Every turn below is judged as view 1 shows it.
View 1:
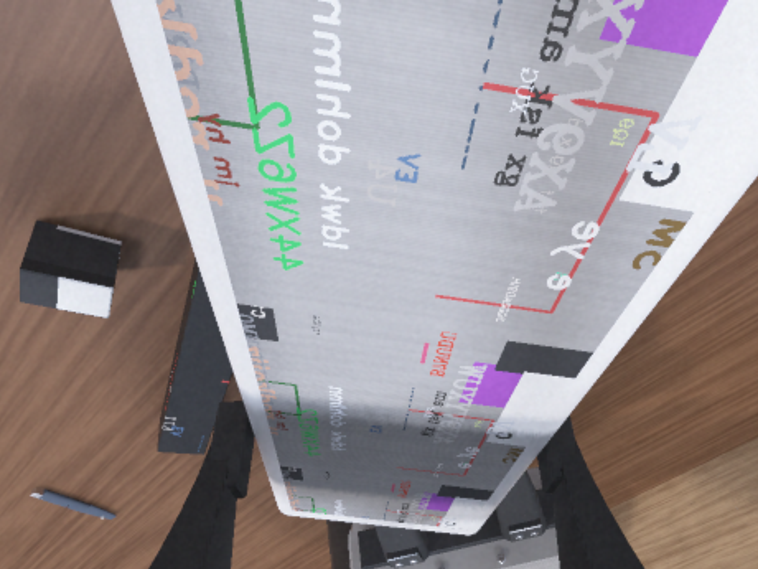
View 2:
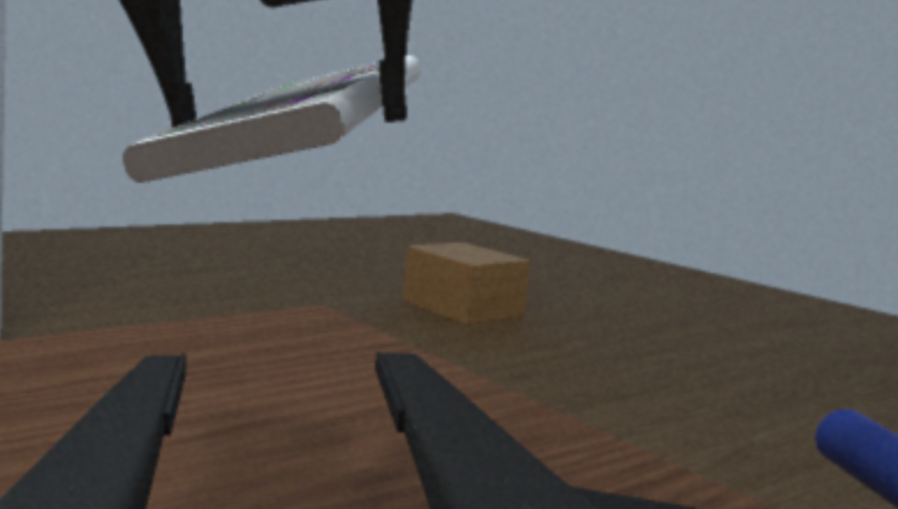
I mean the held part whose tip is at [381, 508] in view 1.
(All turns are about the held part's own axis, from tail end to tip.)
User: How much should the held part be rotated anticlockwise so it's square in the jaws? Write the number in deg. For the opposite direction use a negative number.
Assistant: 6
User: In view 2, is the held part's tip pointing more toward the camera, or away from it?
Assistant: Toward
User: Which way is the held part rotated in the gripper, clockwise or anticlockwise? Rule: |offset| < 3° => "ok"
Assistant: Clockwise
